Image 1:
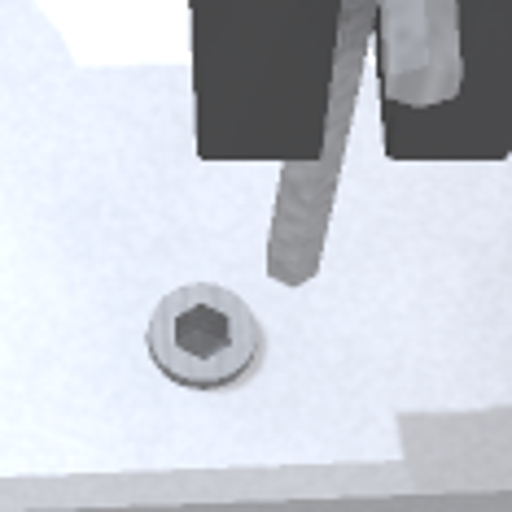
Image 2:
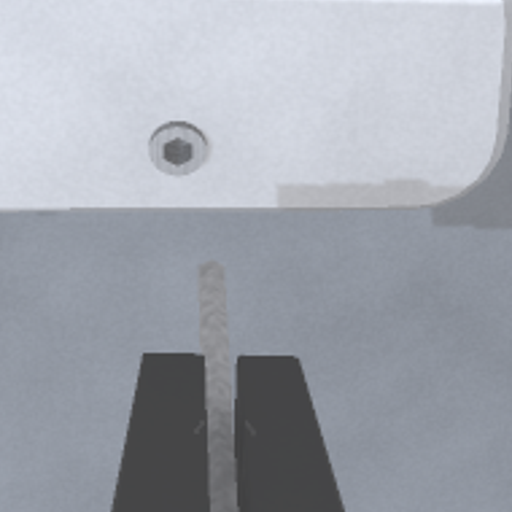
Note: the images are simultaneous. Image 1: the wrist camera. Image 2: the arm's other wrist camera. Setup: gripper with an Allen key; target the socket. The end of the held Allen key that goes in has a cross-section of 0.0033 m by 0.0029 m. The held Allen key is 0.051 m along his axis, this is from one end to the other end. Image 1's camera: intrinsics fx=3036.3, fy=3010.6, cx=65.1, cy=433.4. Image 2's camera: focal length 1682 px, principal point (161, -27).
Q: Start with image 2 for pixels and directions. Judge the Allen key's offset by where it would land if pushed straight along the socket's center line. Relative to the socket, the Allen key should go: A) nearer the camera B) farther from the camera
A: A

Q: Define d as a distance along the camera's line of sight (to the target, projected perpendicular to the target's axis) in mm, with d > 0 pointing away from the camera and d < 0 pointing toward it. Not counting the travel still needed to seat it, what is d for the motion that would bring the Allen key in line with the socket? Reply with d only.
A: -4.1

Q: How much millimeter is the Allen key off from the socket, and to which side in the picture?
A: 3.8 mm to the right

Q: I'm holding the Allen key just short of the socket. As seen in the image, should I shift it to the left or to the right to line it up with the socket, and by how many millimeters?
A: To the left, 3.8 mm

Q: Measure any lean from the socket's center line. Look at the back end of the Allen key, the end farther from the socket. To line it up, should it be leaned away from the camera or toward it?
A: Away
